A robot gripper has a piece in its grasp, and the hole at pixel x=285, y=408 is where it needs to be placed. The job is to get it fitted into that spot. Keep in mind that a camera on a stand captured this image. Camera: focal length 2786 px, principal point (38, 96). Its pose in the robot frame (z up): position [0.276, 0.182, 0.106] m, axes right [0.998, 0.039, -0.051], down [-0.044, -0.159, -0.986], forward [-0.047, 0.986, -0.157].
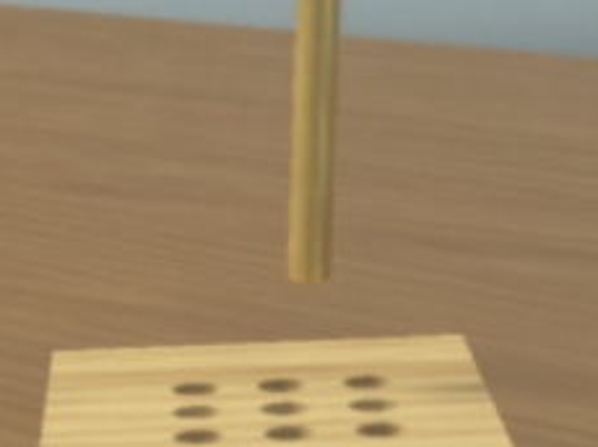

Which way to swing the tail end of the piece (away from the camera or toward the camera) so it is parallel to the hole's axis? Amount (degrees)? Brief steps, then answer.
If it were straight, the piece would be seen about 77° from end-on
It's seen about 78° from end-on
Its tail end leans 78 - 77 = 1° away from the camera, so its leading end points toward the camera
Answer: Toward, 1°
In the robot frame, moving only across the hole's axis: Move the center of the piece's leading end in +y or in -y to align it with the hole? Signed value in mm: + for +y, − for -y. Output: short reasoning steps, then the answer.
Move right ≈ -2.7 mm, along [1.00, -0.04, 0.00]
Move away from the camera ≈ -6.6 mm, along [0.04, 1.00, 0.00]
y: -2.7 × -0.04 + -6.6 × 1.0 = -6.5 mm
Answer: -6.5
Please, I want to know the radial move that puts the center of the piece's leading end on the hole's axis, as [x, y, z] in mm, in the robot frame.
[-3.0, -6.4, 0.0]
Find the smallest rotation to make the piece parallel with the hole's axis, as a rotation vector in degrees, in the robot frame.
[1, -4, 0]
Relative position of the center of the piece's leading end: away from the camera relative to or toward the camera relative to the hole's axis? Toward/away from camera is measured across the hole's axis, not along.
Away
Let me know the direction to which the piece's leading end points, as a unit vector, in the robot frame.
[-0.07, -0.02, -1.00]
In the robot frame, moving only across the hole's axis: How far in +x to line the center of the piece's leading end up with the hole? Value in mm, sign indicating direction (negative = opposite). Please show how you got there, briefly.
Move right ≈ -2.7 mm, along [1.00, -0.04, 0.00]
Move away from the camera ≈ -6.6 mm, along [0.04, 1.00, 0.00]
x: -2.7 × 1.0 + -6.6 × 0.04 = -3.0 mm
Answer: -3.0
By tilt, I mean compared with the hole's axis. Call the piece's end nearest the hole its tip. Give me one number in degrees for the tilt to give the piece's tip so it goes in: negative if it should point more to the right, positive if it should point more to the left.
-4°
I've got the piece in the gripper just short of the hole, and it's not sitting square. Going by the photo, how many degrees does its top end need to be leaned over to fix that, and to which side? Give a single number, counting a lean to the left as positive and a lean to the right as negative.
4°
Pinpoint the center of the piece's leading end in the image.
(309, 279)
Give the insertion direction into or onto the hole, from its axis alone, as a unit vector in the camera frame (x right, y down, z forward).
[0.05, 0.99, 0.16]
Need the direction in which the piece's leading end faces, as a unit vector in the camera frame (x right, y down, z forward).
[-0.02, 0.99, 0.14]
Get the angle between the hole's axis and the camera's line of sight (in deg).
74°
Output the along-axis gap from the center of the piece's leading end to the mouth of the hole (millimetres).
10.5 mm
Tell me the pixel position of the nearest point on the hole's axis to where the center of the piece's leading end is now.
(281, 297)
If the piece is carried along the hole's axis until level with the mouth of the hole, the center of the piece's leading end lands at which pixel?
(313, 388)
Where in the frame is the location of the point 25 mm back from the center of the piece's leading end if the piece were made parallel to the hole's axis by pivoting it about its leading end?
(299, 14)
